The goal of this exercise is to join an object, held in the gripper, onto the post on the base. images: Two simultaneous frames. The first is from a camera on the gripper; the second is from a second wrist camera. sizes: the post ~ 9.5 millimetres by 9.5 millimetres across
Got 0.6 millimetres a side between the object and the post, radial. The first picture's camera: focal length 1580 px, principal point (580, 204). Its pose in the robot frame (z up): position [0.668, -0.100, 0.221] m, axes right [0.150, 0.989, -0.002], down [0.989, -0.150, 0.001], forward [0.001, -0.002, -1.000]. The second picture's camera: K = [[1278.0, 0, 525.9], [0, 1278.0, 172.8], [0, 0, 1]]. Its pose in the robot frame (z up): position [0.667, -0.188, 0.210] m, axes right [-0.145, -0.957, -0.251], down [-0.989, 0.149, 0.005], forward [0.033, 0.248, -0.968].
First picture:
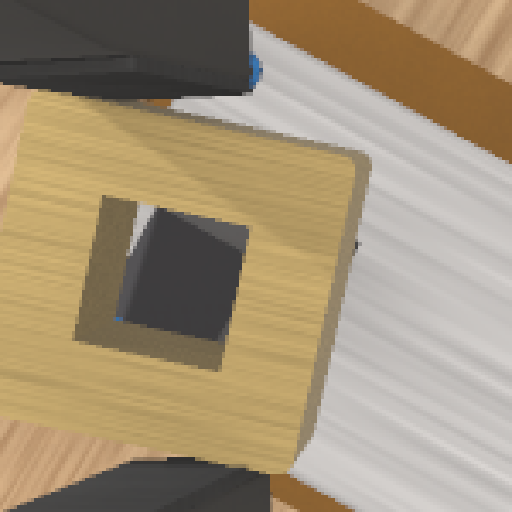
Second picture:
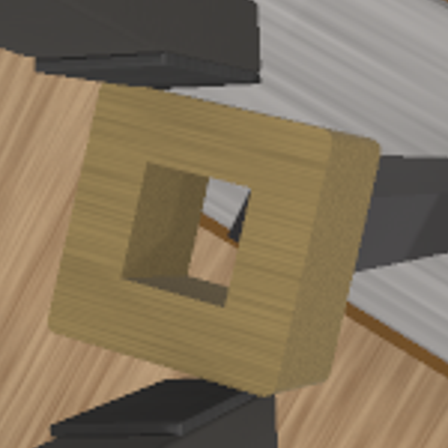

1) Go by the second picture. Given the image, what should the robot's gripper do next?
Tilt the object's tail end 4° down in the image, pivoting on its leading end. Turn it 16° clockwise, as seen from its tail end. Shift the object 1 mm up in the image and 2 mm closer to the camera. Then slide it straight on.
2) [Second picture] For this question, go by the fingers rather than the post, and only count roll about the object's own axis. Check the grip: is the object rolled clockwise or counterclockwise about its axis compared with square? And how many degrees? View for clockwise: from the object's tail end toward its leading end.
15° clockwise
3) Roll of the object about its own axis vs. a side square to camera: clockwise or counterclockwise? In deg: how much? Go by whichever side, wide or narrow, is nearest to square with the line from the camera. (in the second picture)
13° clockwise
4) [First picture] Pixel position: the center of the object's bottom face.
(195, 268)
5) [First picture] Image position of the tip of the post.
(180, 284)
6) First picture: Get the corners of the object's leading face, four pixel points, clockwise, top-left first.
(77, 87), (375, 154), (312, 445), (16, 382)
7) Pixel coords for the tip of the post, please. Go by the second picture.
(285, 217)
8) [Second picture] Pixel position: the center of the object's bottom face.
(247, 234)
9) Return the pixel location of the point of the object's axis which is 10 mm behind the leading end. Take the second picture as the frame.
(192, 234)
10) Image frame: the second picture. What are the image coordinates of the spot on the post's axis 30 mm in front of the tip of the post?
(115, 233)
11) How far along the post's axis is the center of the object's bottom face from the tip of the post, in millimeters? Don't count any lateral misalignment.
4 mm
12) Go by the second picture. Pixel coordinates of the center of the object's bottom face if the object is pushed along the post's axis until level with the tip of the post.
(265, 232)
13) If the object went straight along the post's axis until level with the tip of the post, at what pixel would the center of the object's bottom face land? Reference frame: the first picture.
(207, 266)
